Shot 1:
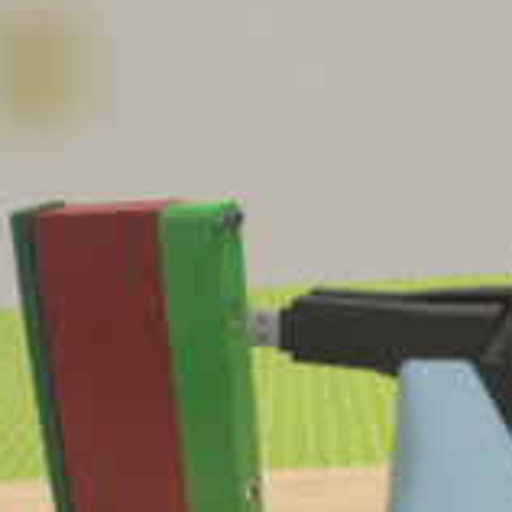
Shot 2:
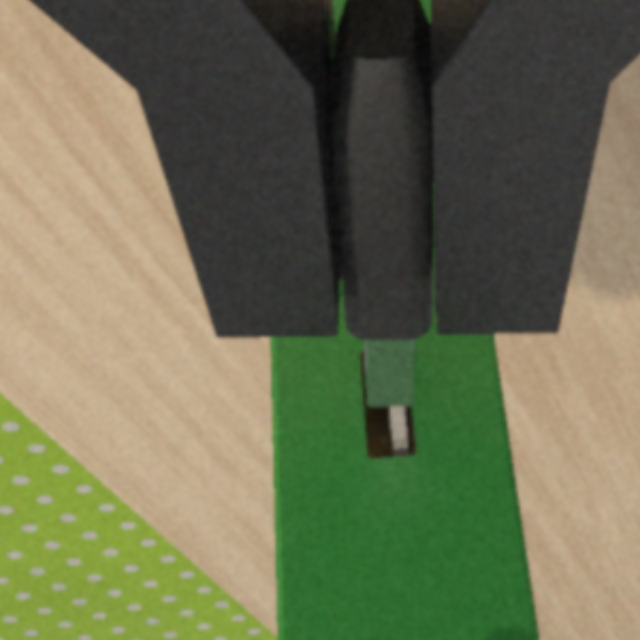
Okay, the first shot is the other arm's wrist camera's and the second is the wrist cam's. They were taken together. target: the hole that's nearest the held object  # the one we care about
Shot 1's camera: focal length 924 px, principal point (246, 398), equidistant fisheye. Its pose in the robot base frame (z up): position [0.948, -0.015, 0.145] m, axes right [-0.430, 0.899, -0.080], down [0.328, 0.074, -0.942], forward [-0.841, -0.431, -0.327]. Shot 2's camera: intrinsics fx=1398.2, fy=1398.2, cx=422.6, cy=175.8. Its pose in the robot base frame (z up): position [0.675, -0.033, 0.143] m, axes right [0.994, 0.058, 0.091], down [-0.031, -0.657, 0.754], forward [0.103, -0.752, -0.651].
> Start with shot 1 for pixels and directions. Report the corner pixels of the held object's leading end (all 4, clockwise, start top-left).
(244, 309), (250, 307), (250, 343), (245, 345)
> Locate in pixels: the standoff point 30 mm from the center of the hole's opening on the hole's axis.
(323, 320)
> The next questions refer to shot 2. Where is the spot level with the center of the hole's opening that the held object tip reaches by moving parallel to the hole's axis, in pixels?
(393, 378)
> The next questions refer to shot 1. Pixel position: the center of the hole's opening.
(236, 318)
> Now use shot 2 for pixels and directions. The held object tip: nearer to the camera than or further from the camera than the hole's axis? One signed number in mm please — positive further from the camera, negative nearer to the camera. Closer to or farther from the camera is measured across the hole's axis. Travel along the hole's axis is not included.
2.6
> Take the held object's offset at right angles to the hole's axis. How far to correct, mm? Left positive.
0.7 mm
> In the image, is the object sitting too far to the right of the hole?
Yes
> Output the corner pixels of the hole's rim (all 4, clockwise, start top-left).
(359, 351), (406, 347), (417, 455), (367, 459)
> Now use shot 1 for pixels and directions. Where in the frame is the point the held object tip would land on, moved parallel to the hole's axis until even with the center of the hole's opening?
(236, 326)
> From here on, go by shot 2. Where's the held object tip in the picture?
(391, 355)
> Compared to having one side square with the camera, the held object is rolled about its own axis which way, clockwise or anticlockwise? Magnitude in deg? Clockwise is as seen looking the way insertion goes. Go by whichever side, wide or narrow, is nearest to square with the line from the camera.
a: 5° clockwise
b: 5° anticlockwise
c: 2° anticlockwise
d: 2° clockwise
d
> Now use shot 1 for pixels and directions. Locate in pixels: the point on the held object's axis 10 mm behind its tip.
(276, 328)
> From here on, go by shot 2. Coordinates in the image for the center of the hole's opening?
(387, 401)
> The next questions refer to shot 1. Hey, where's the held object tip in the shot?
(247, 326)
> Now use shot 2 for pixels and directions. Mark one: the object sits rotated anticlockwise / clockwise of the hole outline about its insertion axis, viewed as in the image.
clockwise
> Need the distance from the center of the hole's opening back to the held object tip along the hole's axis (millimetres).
4.1
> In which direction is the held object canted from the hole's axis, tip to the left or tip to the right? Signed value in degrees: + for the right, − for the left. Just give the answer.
-1
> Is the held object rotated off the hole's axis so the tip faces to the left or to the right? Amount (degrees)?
1° left
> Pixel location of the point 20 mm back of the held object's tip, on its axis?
(387, 218)
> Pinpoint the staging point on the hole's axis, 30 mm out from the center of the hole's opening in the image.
(375, 205)
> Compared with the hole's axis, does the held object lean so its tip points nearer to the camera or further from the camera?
Nearer
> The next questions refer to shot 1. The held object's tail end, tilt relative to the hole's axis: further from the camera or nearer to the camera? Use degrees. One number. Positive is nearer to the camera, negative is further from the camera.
0
